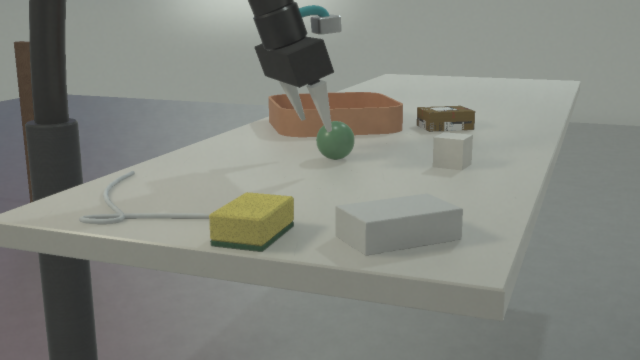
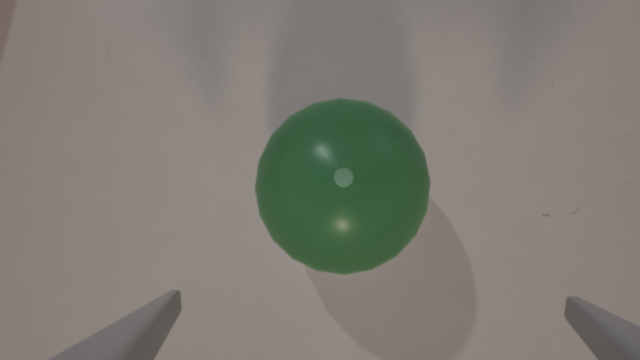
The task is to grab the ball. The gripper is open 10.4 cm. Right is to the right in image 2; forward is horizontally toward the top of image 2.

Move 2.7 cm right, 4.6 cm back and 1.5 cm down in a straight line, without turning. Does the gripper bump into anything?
No.
